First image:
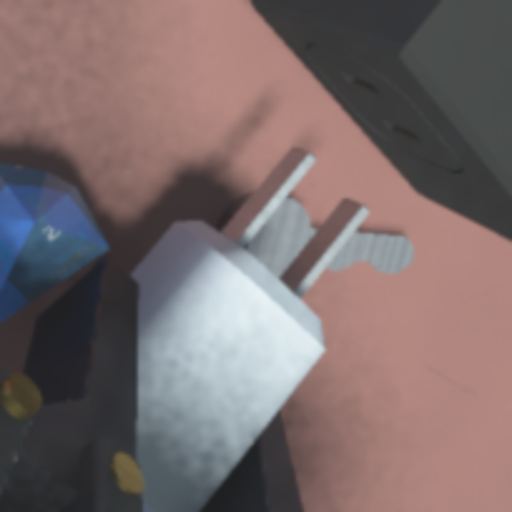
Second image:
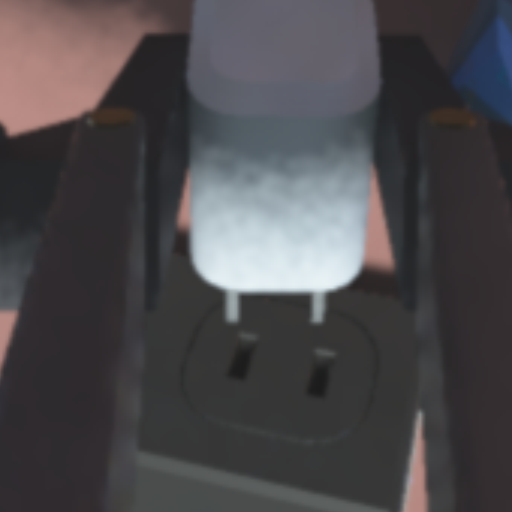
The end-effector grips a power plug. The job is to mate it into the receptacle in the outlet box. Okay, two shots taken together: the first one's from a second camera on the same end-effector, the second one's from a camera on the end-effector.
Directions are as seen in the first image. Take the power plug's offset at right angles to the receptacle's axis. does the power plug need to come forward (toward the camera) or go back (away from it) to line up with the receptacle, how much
forward, 1 mm

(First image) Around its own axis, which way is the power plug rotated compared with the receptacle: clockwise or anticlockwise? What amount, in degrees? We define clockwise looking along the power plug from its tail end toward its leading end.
14° anticlockwise

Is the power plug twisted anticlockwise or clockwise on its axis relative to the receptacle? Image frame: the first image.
anticlockwise
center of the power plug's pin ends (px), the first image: (331, 177)
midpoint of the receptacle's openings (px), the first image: (381, 108)
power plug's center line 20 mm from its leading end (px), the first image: (251, 276)
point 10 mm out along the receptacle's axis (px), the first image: (343, 156)
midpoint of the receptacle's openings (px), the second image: (280, 364)
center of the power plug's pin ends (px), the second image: (275, 305)
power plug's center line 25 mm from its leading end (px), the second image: (279, 190)
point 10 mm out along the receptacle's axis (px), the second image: (280, 323)
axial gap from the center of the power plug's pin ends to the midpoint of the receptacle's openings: 14 mm
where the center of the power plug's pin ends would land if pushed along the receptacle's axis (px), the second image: (274, 361)
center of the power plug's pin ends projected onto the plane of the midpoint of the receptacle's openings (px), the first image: (383, 111)

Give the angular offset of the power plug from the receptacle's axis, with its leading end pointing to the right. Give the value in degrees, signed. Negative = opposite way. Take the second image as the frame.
-1
